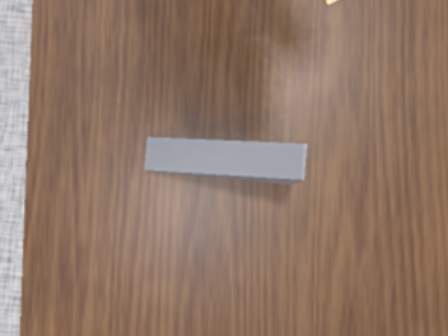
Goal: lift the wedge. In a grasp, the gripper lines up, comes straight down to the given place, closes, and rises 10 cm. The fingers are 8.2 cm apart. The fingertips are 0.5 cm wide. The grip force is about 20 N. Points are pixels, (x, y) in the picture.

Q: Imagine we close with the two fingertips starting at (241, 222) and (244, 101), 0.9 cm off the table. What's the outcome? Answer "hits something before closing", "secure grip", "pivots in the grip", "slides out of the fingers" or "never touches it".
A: secure grip
